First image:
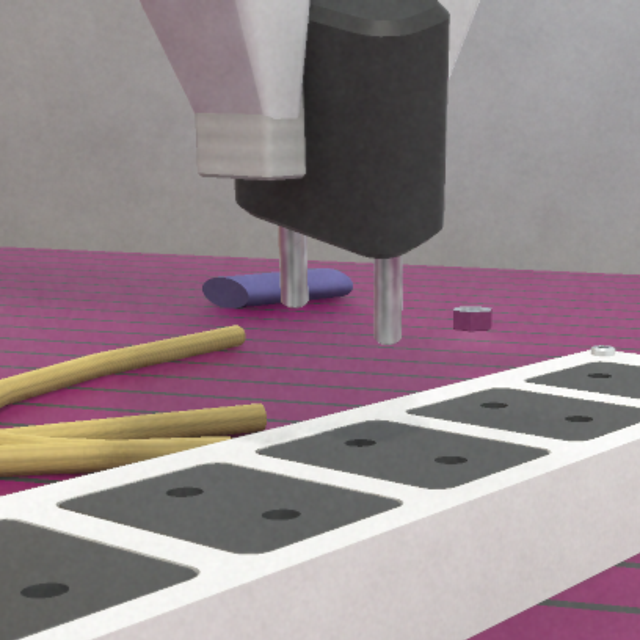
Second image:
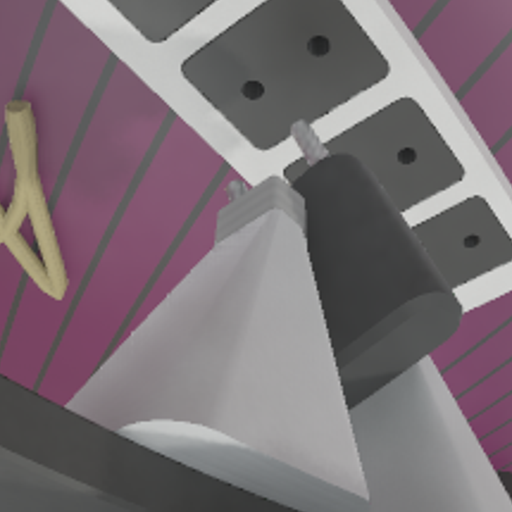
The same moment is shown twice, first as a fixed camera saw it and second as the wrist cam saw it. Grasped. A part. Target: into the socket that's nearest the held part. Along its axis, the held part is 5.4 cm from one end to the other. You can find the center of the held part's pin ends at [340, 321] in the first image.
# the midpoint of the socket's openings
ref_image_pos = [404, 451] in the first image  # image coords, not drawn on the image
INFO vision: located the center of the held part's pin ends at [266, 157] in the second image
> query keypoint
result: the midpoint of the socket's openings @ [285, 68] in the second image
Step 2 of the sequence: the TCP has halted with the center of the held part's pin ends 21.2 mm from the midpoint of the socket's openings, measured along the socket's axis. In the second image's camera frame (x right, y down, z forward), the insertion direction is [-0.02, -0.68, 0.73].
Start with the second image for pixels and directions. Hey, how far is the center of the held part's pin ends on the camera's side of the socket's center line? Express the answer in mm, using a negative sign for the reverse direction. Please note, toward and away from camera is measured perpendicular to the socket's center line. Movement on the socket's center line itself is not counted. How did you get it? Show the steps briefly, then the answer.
The second image: leading end at [266, 157], socket at [285, 68]
The first image: leading end at [340, 321], socket at [404, 451]
Let g be the gap along the axis, d the offset away from the second image's camera, and s the offset to the right in the second image
s ≈ -3.3 mm
In the second image it looks 18.7 mm out along the axis: 0.47 g + 0.88 d + 0.02 s = 18.7
In the first image it looks 21.0 mm out along the axis: 0.97 g - 0.04 d - 0.24 s = 21.0
Solving: g = 21.2 mm, d = 10.0 mm
=> -10.0
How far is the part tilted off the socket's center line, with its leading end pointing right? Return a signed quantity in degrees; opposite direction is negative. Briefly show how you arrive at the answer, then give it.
Leading end at [266, 157]
50 mm back along its center line: [367, 350]
If it were straight, that would be at [256, 355]
The difference has a component of 113.1 px right
At about 6.4 px/mm, that's 113.1 / 6.4 = 17.7 mm
Its tail end leans asin(17.7 / 50) = 21° that way, so its leading end points left
=> -21
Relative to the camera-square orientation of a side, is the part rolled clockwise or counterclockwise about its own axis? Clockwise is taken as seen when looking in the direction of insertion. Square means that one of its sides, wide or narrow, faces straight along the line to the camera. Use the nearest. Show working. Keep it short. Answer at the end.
Across its leading end, its midline runs from [227, 192] to [306, 120]
Square to the camera, that would run from [217, 182] to [315, 131]
So it's rolled about 20° counterclockwise
=> counterclockwise
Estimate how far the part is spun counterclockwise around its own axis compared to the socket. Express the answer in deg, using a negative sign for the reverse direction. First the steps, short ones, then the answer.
Across its leading end, its midline runs from [227, 192] to [306, 120]
Matched to the socket, that would run from [226, 191] to [308, 121]
So it's rolled about 2° counterclockwise
=> +2
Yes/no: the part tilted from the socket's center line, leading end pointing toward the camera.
yes
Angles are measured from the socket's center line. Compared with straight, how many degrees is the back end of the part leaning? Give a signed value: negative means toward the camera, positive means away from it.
+3°
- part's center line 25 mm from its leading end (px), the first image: [338, 177]
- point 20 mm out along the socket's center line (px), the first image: [404, 330]
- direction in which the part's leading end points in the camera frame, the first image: [-0.07, 0.85, 0.53]
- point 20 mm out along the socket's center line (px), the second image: [284, 115]
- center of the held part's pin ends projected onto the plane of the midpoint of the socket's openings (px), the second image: [269, 104]
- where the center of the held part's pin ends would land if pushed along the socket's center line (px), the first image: [341, 449]
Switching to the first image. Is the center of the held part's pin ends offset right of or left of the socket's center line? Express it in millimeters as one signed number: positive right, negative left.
-10.2
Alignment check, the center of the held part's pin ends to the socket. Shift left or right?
right
